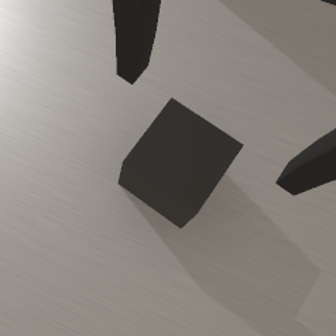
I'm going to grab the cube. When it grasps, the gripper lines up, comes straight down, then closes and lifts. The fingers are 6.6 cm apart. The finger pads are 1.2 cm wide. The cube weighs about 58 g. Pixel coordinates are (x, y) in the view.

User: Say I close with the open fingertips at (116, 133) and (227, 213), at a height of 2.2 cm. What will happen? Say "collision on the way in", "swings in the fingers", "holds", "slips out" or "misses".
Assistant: holds
